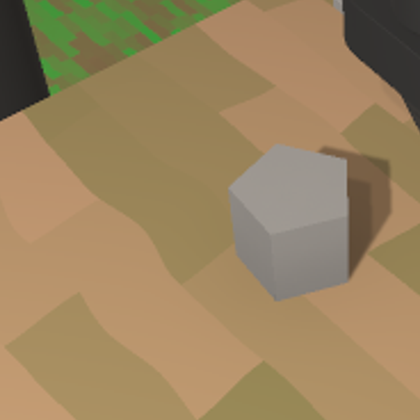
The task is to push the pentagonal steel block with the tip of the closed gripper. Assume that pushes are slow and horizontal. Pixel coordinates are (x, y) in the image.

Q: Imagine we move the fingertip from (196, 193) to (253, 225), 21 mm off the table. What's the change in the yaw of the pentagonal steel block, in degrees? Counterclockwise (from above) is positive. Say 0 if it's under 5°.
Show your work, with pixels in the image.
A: In the image, it goes mostly right.
The center of mass is at (296, 222).
The push's line passes below the center of mass.
Pushing right, below the center of mass, turns it counterclockwise.
Answer: 37
